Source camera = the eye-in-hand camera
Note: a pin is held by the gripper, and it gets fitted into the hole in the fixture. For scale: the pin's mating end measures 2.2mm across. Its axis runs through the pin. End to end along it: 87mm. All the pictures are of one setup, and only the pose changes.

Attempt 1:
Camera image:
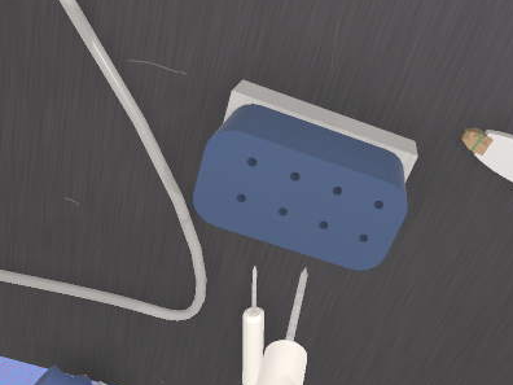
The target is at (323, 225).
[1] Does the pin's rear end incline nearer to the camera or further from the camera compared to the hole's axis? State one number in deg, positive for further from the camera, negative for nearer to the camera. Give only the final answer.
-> 0
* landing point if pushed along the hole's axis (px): (315, 225)
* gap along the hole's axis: 23.3 mm

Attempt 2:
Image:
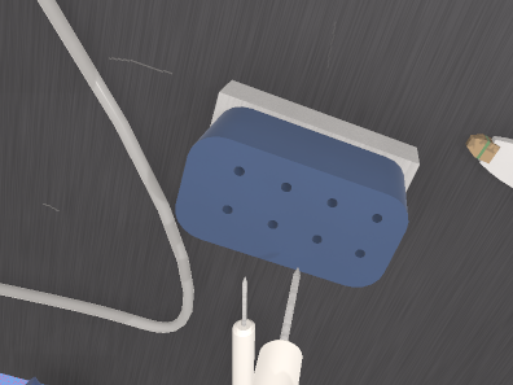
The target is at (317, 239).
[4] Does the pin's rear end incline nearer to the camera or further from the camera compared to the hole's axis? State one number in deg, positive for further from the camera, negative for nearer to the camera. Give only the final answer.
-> -1
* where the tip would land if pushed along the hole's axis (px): (303, 246)
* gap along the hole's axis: 10.8 mm

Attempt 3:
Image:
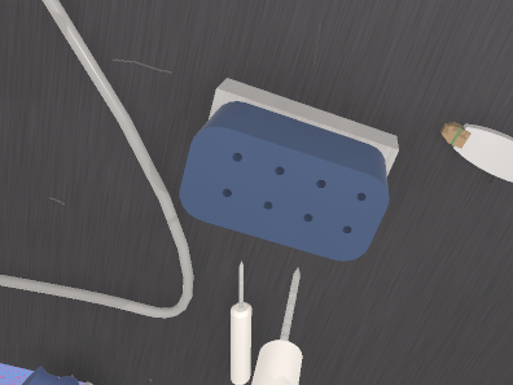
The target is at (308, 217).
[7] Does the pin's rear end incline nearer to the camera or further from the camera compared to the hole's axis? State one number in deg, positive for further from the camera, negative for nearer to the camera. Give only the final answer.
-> 0
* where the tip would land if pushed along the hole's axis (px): (308, 217)
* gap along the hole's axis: 28.3 mm

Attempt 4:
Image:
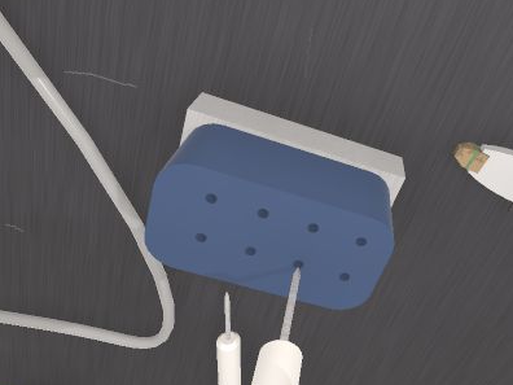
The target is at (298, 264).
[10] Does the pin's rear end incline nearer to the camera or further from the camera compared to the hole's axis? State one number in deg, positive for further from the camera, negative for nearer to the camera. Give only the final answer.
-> -3
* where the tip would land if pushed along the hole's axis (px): (298, 266)
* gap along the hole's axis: 0.5 mm

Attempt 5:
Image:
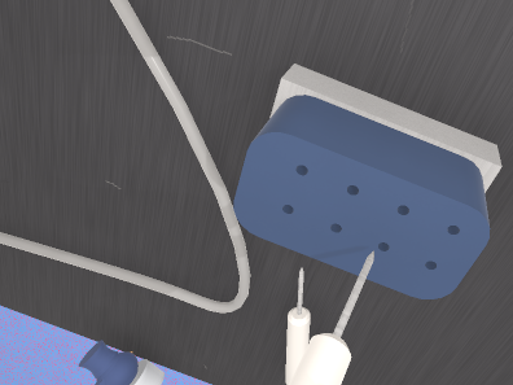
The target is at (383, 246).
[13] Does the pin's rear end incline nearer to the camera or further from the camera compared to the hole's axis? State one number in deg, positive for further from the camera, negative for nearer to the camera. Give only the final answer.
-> 7
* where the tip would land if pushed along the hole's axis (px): (375, 245)
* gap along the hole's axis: 2.3 mm

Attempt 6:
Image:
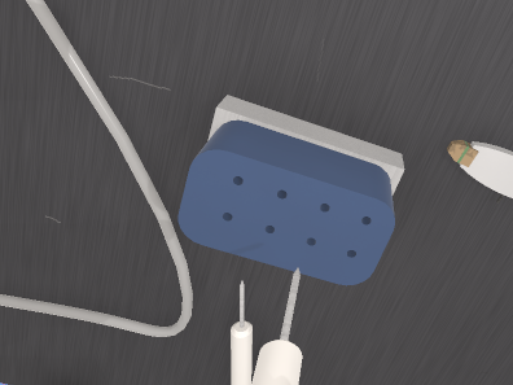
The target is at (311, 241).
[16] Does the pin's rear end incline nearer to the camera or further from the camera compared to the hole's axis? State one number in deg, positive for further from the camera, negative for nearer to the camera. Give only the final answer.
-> 0
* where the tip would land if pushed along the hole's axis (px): (305, 230)
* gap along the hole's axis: 20.1 mm

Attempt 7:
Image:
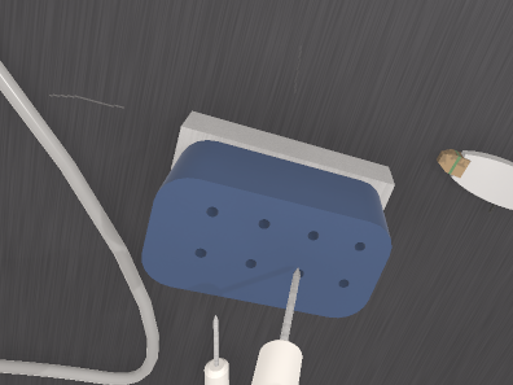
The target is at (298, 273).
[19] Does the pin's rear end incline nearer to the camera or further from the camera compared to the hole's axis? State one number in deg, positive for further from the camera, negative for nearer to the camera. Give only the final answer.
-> 1
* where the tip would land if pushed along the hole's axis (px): (298, 265)
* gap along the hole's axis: 1.2 mm

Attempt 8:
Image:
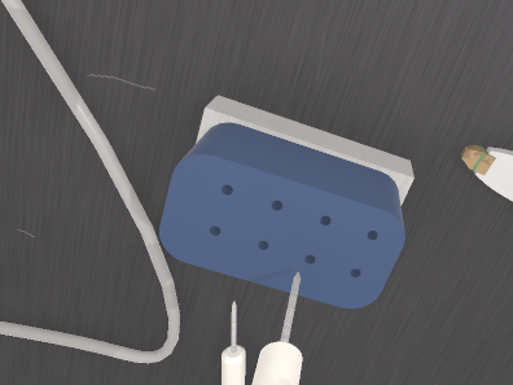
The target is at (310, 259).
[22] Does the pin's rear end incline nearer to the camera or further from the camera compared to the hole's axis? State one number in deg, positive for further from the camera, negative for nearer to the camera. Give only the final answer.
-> 0
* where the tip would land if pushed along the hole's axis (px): (299, 267)
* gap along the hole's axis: 2.2 mm
